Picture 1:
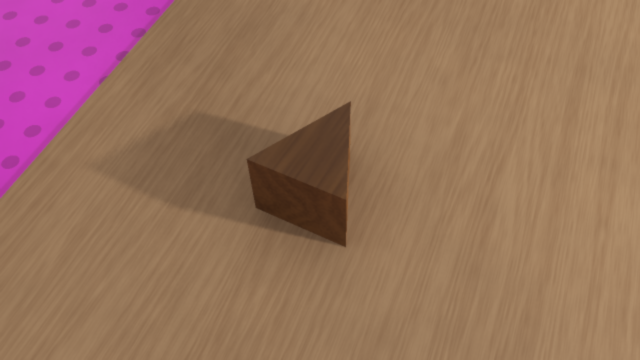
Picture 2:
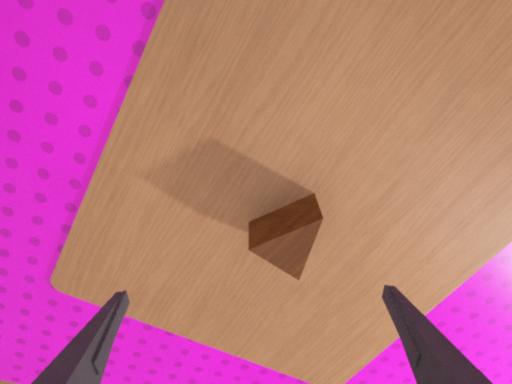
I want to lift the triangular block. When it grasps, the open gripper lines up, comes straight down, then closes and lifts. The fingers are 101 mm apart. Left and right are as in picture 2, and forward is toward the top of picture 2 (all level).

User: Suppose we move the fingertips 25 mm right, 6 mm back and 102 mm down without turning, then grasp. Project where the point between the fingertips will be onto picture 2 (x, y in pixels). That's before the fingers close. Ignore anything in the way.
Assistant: (290, 187)

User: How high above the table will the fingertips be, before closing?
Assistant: 9 mm

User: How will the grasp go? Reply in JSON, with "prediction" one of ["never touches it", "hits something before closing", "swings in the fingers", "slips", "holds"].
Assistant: {"prediction": "never touches it"}
